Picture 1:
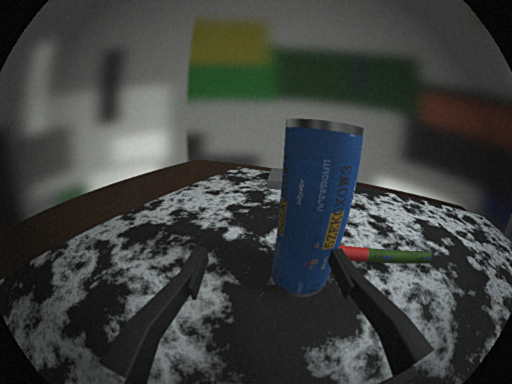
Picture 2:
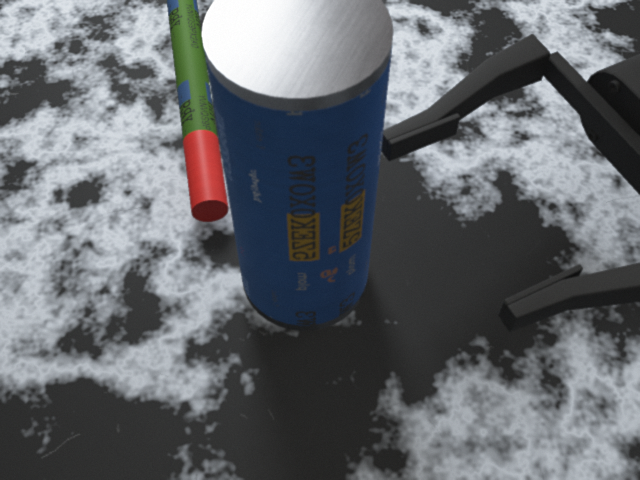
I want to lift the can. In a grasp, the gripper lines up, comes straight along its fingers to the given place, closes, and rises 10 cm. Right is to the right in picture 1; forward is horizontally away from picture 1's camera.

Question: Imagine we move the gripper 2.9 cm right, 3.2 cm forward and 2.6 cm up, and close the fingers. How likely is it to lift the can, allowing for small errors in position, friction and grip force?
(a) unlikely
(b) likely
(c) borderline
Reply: b
